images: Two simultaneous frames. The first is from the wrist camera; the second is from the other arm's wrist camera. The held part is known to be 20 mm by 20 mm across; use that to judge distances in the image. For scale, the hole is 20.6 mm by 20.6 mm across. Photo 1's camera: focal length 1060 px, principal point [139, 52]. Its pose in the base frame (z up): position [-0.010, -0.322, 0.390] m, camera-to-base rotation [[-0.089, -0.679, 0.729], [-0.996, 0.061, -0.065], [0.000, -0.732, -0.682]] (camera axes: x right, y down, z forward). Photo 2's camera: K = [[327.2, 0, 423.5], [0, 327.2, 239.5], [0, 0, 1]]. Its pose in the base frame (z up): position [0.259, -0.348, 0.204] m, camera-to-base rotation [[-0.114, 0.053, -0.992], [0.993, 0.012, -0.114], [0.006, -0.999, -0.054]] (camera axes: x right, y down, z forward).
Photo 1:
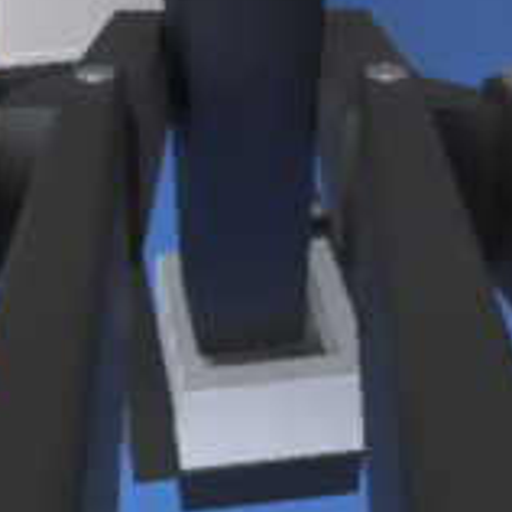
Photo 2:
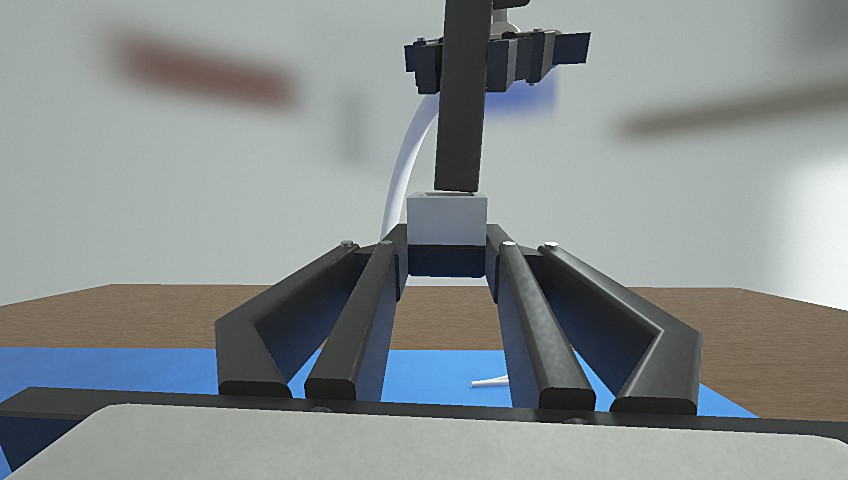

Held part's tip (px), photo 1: [240, 304]
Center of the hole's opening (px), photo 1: [259, 309]
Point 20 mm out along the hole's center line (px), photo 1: [264, 231]
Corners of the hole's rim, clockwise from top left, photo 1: [197, 274], [300, 264], [327, 347], [215, 358]
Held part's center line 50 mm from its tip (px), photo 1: [239, 109]
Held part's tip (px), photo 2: [455, 190]
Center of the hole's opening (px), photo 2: [447, 194]
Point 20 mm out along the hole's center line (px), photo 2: [447, 150]
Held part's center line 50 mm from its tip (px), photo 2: [462, 81]
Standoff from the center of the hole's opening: 1.6 mm
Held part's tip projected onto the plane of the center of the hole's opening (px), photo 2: [455, 194]
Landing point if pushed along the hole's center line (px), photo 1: [240, 310]
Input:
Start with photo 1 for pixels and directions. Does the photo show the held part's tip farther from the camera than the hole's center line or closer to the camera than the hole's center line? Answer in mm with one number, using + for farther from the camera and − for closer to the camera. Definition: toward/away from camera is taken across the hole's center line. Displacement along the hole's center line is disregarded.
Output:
-0.6
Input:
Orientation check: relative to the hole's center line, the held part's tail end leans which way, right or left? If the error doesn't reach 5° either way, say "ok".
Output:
ok
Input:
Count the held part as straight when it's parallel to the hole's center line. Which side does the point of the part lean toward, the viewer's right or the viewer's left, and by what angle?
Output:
The viewer's right, 2°
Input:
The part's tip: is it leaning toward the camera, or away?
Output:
away
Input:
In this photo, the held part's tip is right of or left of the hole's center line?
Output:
Left
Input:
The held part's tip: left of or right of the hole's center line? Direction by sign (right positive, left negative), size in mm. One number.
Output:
-3.6
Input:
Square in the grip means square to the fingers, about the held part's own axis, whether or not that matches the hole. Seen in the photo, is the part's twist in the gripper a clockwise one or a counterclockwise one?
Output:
It's a counterclockwise twist.
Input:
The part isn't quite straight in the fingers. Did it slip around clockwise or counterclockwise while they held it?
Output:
It slipped around counterclockwise, 12 degrees.
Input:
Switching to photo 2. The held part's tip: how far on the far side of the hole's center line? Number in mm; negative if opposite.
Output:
-0.3
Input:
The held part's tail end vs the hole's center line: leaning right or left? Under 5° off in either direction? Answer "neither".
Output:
neither
